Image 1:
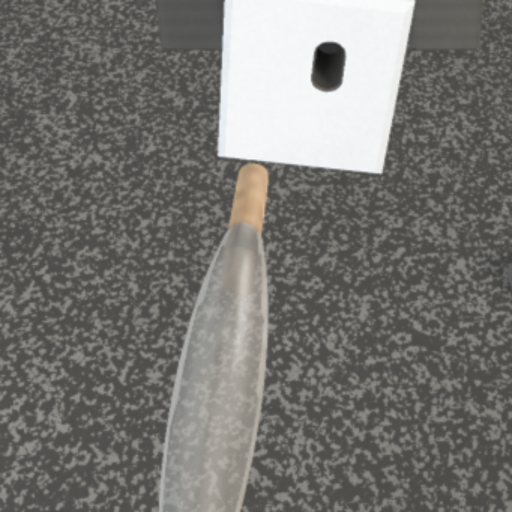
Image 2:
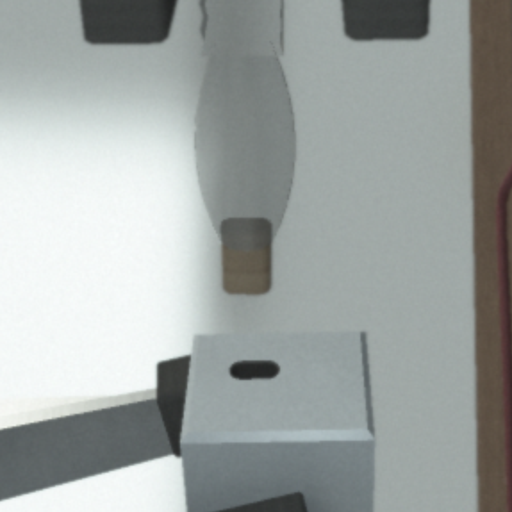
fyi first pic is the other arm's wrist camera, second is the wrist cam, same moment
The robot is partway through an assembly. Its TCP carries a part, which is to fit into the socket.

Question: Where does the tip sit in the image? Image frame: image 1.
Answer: (252, 186)

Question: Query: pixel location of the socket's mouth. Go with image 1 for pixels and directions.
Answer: (328, 67)

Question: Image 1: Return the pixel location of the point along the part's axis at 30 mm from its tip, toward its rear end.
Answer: (205, 472)

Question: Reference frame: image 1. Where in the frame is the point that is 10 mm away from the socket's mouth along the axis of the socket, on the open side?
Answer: (324, 119)

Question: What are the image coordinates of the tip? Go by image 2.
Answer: (247, 287)

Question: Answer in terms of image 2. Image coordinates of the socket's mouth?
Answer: (254, 369)

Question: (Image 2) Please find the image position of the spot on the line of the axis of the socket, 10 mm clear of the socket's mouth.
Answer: (252, 319)

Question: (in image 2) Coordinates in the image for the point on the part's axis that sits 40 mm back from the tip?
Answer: (243, 31)

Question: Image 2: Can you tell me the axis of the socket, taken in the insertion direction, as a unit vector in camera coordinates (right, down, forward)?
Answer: [0.01, 0.89, 0.45]

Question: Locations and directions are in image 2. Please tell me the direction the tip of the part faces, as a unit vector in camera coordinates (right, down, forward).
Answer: [-0.02, 0.89, 0.45]

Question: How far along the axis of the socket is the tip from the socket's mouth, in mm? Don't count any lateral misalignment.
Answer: 22 mm

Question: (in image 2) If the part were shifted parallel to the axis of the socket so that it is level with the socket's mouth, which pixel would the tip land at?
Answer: (252, 402)

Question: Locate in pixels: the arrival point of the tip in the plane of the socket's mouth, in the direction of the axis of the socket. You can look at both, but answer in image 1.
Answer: (273, 60)

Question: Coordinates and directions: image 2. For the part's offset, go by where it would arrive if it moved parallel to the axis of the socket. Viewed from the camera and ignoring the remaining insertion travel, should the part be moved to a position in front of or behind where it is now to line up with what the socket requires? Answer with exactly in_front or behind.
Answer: behind

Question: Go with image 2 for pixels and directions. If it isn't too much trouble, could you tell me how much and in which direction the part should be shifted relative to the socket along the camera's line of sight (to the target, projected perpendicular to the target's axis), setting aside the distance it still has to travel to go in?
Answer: 7 mm away from the camera

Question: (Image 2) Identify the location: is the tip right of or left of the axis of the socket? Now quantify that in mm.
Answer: Left, 1 mm

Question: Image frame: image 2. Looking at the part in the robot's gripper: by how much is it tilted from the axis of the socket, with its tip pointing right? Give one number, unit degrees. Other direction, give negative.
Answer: -2

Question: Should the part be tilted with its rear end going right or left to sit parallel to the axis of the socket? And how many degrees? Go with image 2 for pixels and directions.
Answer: Left, 2 degrees
